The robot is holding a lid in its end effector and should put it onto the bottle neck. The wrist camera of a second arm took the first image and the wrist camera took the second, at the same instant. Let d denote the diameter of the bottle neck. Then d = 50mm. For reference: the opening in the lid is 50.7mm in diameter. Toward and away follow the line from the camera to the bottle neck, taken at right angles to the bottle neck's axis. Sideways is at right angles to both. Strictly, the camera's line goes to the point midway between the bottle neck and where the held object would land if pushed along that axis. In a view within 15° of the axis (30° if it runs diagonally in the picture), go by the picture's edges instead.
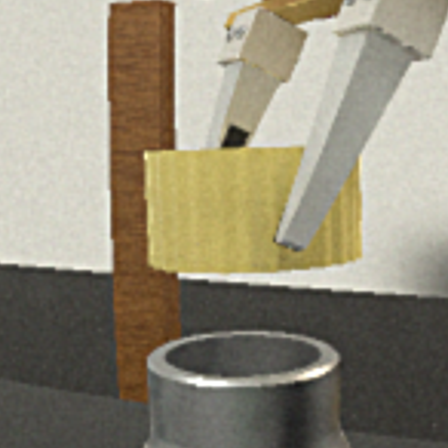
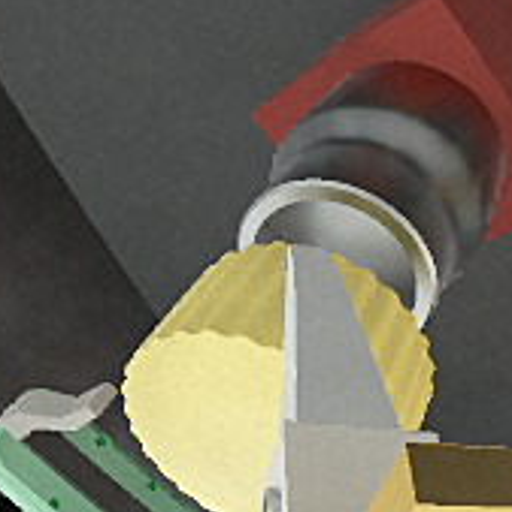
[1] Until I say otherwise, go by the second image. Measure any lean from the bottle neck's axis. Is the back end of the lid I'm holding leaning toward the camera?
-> Yes.
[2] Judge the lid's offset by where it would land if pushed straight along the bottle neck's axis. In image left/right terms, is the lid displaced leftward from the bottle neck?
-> No
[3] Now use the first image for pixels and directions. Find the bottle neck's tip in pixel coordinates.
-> (242, 354)
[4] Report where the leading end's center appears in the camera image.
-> (256, 259)
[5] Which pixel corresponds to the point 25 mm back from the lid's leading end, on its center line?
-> (252, 160)
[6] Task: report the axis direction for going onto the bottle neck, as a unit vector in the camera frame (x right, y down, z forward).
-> [-0.01, 0.99, 0.16]
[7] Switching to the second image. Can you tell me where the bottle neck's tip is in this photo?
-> (331, 276)
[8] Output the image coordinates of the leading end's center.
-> (306, 354)
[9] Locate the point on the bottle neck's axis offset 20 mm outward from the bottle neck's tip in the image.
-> (299, 329)
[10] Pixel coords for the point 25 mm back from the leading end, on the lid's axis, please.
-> (257, 438)
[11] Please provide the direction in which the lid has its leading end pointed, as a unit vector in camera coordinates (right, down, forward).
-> [0.36, -0.63, 0.69]
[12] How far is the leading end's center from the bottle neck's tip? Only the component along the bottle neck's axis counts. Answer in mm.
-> 24.8 mm
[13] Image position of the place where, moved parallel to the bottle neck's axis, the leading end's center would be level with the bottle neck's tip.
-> (345, 285)
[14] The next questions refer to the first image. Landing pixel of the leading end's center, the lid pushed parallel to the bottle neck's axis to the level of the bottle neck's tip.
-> (257, 353)
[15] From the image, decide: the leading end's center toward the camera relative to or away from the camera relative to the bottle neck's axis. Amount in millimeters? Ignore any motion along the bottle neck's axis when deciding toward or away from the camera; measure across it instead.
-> Away, 0.5 mm
